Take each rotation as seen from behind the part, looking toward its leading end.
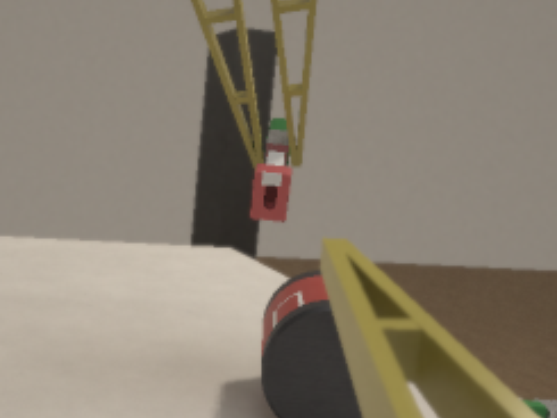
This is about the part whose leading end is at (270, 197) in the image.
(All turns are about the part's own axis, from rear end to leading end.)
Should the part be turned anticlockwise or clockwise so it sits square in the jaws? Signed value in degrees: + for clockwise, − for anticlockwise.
13
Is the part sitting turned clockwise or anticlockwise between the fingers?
Anticlockwise
